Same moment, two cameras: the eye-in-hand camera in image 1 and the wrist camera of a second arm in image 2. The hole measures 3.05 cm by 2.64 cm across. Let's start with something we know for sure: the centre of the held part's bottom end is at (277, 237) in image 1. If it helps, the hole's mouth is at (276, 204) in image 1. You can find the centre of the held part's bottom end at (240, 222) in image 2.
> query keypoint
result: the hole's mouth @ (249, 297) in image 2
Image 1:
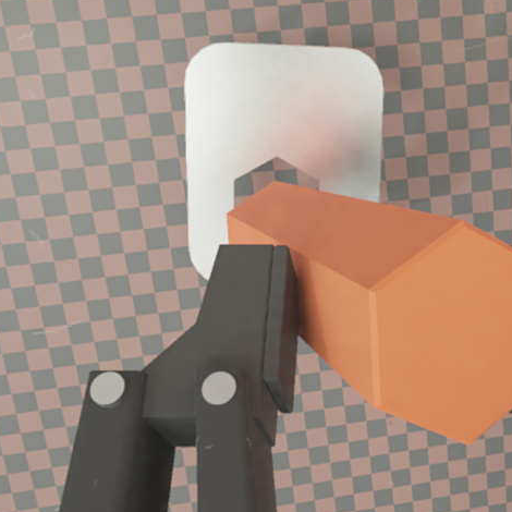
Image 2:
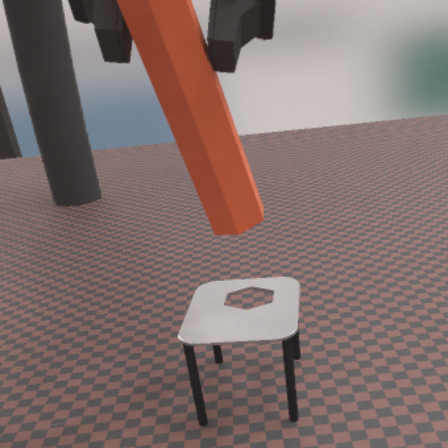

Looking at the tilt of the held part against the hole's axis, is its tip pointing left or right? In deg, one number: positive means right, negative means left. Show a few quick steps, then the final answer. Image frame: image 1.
Tip at (277, 237)
50 mm back along its center line: (332, 266)
If it were straight, that would be at (278, 301)
The difference has a component of 55.0 px right
At about 5.04 px/mm, that's 55.0 / 5.04 = 10.9 mm
Its tail end leans asin(10.9 / 50) = 13° that way, so its tip points left
Answer: -13
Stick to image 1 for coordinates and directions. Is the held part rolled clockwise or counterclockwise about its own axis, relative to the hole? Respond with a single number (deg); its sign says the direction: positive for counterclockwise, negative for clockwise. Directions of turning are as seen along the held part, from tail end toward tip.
3
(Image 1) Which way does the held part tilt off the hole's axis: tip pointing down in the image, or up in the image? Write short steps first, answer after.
Tip at (277, 237)
50 mm back along its center line: (332, 266)
If it were straight, that would be at (278, 301)
The difference has a component of 29.9 px up in the image
At about 4.76 px/mm, that's 29.9 / 4.76 = 6.3 mm
Its tail end leans asin(6.3 / 50) = 7° that way, so its tip points down in the image
Answer: Down
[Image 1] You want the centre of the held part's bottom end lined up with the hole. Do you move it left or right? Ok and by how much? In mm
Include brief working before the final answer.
Tip at (277, 237), hole at (276, 204)
Gap along the axis ≈ 41.5 mm
Pushed straight in, it lands at (276, 204)
Its miss has a component of 0.0 px right
Scale that way ≈ 3.23 px/mm
Offset = 0.0 / 3.23 = 0.0 mm
Answer: 0.0 mm
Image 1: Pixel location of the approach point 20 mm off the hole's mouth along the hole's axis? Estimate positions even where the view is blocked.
(277, 218)
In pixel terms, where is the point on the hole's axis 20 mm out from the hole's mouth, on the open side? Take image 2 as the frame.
(245, 262)
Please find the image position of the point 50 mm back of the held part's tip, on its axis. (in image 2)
(202, 122)
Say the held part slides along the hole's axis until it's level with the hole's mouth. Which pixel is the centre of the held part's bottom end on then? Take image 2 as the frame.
(249, 297)
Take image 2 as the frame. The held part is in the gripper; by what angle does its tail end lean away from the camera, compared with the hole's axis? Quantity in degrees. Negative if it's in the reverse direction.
-6
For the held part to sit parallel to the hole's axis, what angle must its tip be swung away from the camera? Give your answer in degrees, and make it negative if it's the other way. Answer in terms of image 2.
-6
